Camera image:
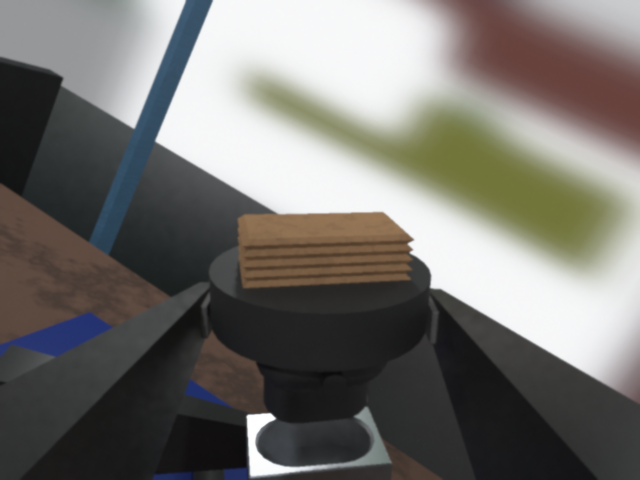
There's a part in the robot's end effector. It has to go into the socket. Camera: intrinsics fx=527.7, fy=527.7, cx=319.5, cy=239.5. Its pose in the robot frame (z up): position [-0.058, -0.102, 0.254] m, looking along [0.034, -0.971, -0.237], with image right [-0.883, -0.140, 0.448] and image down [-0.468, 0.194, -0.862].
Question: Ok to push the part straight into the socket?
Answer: No. Tilt the part's back end 2° farther from the camera, pivoting on its leading end. Shift the part 1.7 mm farther from the camera. Then push it straight in.
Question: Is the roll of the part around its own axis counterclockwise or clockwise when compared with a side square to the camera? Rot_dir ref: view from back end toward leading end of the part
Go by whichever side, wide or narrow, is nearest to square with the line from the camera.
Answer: counterclockwise
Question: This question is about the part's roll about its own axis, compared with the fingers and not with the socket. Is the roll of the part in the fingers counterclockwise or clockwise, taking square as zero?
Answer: counterclockwise
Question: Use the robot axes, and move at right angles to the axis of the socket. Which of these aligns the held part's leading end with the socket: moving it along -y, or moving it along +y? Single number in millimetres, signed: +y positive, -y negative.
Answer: -1.7
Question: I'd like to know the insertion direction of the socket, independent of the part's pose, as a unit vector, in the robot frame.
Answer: [-0.42, -0.09, -0.91]
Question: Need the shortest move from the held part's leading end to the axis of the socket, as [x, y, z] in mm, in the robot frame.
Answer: [0.4, -1.7, 0.0]
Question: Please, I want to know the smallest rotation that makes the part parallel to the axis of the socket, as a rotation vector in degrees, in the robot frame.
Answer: [2, 1, -1]
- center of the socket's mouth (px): [314, 437]
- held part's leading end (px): [316, 402]
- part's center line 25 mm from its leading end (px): [319, 325]
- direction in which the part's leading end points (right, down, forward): [-0.03, 0.95, 0.32]
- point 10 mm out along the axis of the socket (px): [315, 409]
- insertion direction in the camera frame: [-0.03, 0.96, 0.29]
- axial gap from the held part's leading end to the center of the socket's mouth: 13.4 mm
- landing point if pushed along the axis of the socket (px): [315, 441]
